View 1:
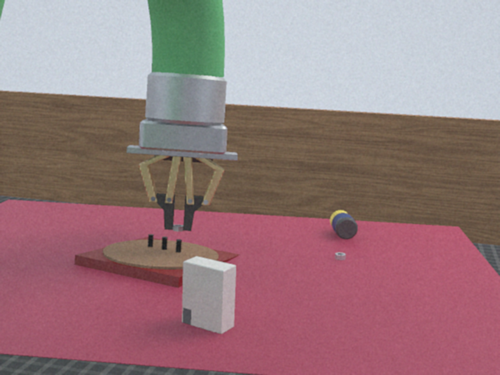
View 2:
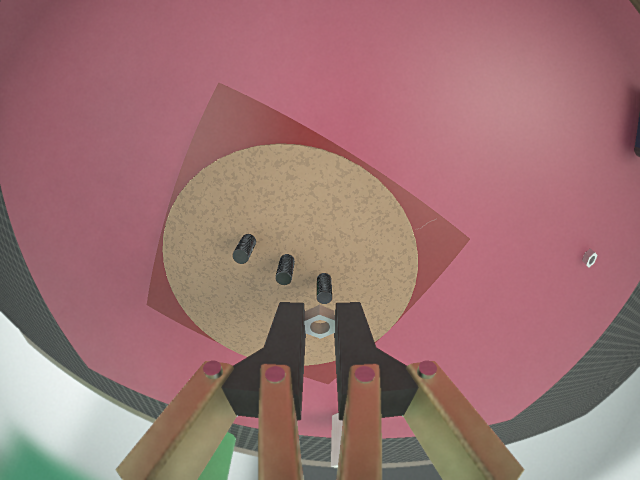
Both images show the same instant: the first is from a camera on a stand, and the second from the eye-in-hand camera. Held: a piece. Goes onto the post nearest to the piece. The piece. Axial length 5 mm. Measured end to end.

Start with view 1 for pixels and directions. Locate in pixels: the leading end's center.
[177, 230]
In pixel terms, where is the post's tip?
[179, 239]
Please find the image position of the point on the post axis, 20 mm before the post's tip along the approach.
[180, 219]
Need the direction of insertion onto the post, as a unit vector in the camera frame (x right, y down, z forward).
[-0.07, 0.99, 0.13]
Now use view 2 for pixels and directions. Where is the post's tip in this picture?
[324, 298]
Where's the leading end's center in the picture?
[319, 316]
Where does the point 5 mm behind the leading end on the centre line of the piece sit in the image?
[319, 327]
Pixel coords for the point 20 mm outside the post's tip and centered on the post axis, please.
[325, 339]
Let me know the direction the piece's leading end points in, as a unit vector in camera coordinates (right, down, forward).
[0.00, -0.44, 0.90]
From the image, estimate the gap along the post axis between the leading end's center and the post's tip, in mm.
9 mm
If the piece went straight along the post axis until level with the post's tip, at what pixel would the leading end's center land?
[319, 299]
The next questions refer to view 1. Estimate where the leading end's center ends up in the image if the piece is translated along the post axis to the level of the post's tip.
[177, 239]
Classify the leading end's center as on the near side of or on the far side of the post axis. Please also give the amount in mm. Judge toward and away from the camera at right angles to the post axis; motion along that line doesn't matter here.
near side, 1 mm
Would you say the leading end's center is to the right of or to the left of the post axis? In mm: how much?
left, 2 mm
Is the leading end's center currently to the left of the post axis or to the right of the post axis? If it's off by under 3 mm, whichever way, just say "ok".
ok
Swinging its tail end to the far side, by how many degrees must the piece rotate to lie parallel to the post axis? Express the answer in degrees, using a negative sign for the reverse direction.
0
